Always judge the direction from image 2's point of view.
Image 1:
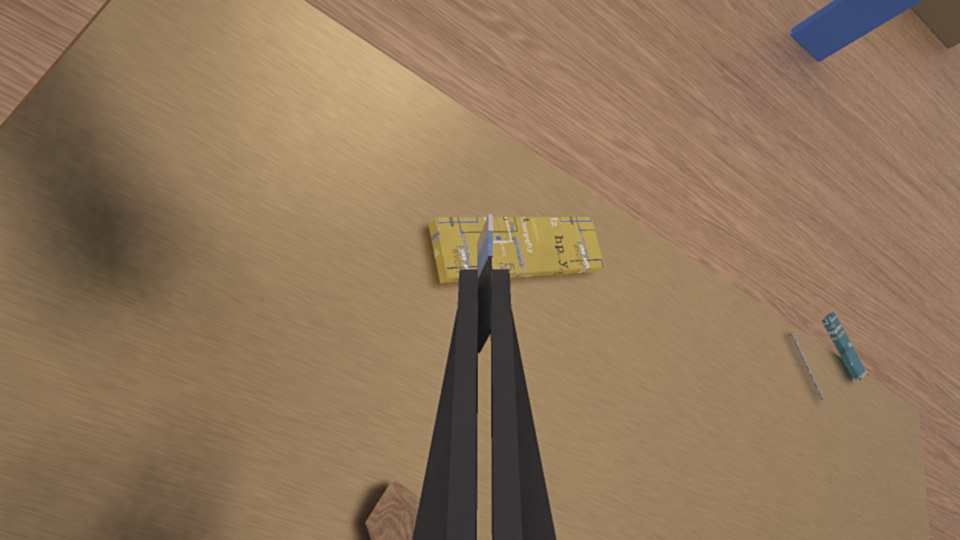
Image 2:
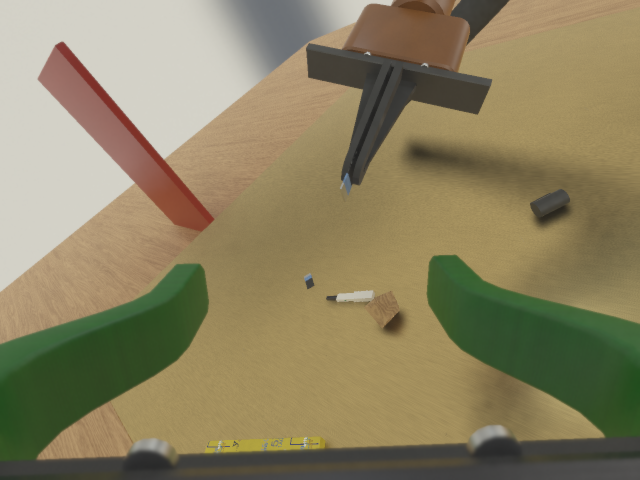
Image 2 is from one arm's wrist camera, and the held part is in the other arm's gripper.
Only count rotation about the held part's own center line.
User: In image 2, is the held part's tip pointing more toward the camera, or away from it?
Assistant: Toward
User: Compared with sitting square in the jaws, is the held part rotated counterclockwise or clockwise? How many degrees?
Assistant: Counterclockwise, 13.5°
